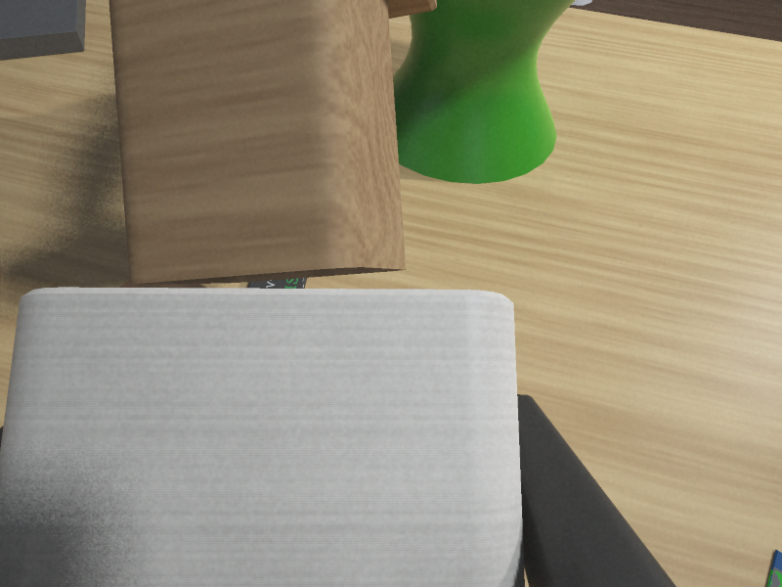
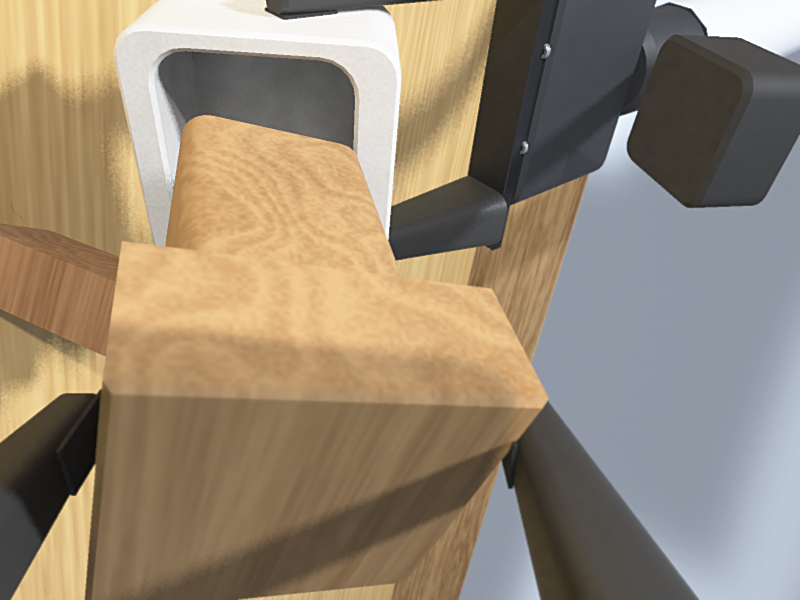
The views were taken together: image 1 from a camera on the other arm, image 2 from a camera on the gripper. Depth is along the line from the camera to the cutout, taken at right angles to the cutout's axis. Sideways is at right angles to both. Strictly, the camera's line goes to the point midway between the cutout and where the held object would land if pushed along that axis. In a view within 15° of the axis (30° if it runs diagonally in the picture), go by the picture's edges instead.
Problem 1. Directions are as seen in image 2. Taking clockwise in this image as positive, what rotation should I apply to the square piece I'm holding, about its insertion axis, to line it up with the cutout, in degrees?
-15.6°

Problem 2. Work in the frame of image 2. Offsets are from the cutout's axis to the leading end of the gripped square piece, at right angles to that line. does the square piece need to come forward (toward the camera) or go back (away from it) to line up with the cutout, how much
forward, 9 mm

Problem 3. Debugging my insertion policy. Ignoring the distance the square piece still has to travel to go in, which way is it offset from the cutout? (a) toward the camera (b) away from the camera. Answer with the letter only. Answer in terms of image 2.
b

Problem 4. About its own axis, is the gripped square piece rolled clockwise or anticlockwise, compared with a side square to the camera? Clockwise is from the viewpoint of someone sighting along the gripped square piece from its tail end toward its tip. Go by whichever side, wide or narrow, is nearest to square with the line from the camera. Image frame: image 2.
Clockwise

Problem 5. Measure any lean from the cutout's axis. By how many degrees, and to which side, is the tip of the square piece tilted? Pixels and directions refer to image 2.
12.5° to the left

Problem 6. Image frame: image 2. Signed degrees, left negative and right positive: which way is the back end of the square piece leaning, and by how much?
+12.5°

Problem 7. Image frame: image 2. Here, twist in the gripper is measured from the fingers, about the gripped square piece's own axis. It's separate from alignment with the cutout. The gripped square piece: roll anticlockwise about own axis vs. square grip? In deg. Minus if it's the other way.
-20.8

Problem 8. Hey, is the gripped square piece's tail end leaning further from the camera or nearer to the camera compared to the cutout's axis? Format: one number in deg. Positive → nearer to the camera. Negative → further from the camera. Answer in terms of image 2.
-0.5
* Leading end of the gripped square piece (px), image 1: (282, 276)
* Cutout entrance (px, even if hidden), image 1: (332, 323)
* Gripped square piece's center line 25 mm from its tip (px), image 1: (273, 141)
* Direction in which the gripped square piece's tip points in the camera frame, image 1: [0.07, 1.00, 0.01]
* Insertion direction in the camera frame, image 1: [0.00, 0.98, -0.19]
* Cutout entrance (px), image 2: (259, 153)
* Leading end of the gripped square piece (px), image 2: (261, 204)
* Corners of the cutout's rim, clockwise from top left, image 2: (146, 49), (356, 64), (350, 235), (178, 228)
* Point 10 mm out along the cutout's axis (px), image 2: (253, 172)
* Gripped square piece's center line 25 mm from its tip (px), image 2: (270, 271)
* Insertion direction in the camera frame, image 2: [-0.04, -0.63, 0.78]
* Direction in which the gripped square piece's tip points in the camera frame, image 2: [-0.24, -0.68, 0.69]
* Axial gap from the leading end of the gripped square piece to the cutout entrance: 9 mm
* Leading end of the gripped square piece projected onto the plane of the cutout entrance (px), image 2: (266, 187)
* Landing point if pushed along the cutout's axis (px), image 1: (281, 322)

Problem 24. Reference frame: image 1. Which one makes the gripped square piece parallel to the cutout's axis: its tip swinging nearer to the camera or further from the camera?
Nearer

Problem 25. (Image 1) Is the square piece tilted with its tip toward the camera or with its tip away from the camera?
It's tilted 11.2° with its tip away from the camera.
